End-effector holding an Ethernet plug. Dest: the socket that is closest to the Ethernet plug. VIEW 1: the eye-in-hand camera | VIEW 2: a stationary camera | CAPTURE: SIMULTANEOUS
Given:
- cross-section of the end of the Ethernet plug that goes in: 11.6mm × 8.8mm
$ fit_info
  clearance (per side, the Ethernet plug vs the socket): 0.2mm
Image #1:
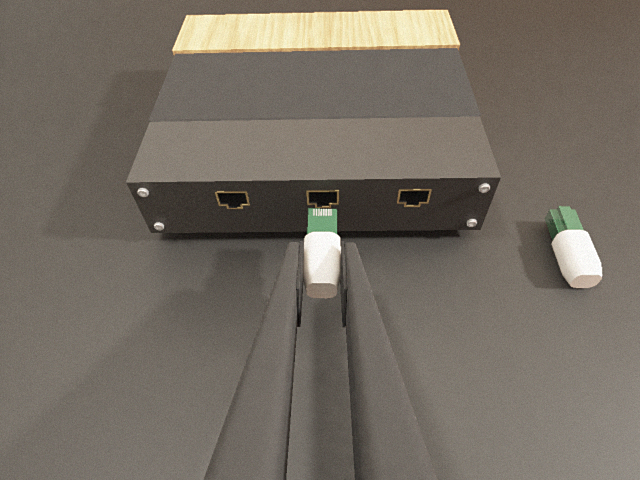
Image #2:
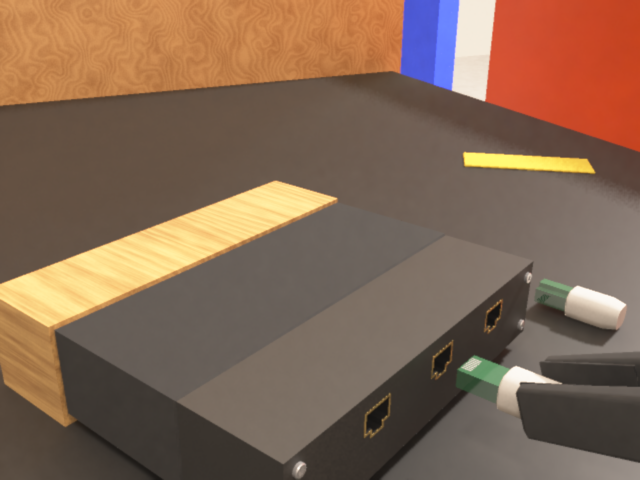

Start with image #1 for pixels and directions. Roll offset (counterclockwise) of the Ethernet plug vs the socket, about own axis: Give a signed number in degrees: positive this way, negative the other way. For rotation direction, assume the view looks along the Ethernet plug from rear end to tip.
-1
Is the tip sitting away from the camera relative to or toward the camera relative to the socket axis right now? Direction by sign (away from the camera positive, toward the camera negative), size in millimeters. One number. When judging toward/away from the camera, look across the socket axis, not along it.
1
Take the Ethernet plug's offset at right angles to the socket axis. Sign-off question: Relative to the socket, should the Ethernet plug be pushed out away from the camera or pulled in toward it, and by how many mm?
In toward the camera, 1 mm
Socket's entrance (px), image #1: (322, 197)
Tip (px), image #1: (322, 213)
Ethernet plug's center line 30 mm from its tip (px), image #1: (321, 272)
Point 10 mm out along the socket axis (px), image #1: (322, 215)
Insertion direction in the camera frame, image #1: [0.01, -0.78, 0.62]
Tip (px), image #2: (464, 370)
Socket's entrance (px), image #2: (442, 359)
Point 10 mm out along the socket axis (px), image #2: (468, 370)
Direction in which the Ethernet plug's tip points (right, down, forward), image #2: [-0.78, -0.25, 0.58]
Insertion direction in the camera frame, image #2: [-0.78, -0.26, 0.57]
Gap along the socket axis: 9 mm
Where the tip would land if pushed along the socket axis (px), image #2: (441, 361)
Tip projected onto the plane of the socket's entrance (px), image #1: (322, 198)
